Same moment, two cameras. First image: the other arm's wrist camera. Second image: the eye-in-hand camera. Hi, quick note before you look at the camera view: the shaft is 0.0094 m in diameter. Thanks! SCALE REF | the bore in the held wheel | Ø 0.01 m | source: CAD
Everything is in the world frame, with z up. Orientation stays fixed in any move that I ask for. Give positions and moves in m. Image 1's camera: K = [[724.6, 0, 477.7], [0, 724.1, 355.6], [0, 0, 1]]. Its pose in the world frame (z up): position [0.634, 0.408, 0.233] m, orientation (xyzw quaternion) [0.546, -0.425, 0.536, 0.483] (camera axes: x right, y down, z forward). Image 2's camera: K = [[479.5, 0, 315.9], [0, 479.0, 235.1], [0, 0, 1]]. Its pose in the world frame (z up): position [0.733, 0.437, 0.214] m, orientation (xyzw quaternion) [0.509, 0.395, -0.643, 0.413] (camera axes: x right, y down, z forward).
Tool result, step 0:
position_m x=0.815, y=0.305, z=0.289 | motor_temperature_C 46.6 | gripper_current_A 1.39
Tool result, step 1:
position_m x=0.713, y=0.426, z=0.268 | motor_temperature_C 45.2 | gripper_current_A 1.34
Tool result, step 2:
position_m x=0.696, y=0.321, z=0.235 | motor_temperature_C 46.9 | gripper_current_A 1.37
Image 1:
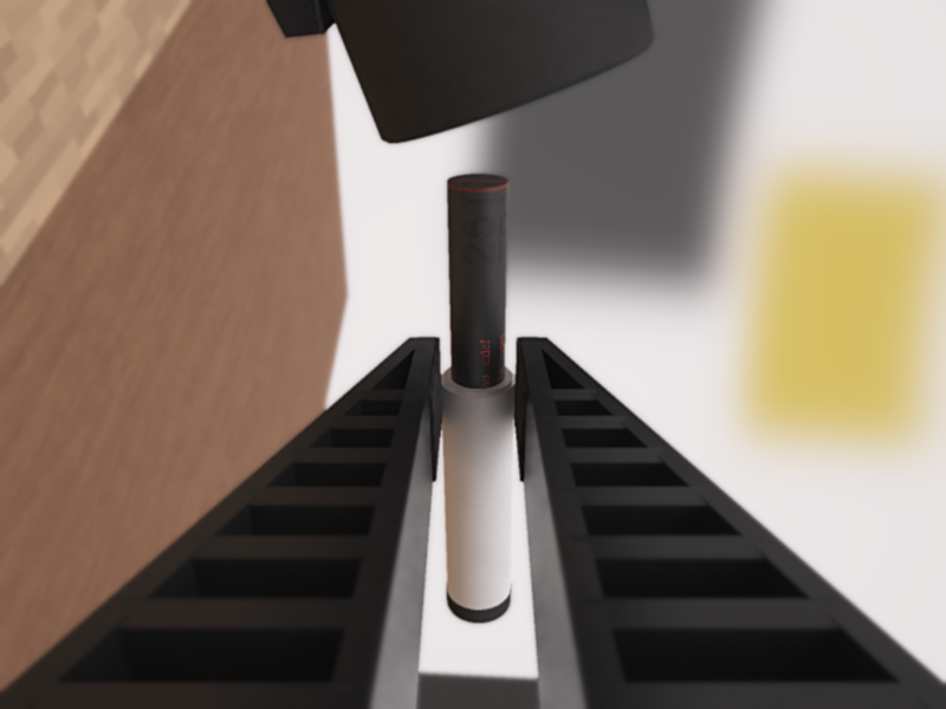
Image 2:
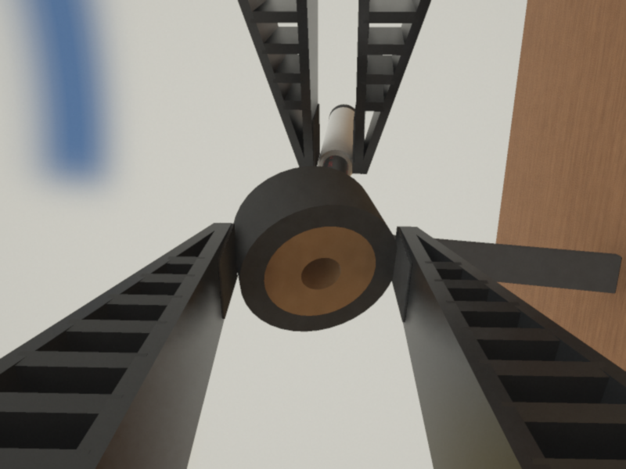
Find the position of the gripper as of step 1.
x=0.713, y=0.426, z=0.268
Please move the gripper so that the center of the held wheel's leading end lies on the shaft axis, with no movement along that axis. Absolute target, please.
x=0.697, y=0.319, z=0.230
